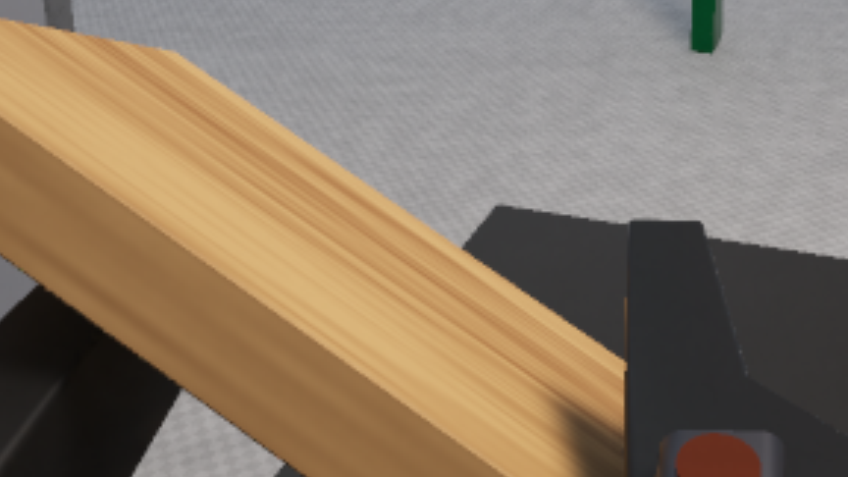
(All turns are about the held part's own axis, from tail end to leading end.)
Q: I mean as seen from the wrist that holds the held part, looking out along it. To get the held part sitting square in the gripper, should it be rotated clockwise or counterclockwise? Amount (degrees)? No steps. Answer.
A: 31.9 degrees counterclockwise

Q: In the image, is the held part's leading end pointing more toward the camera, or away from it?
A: Away
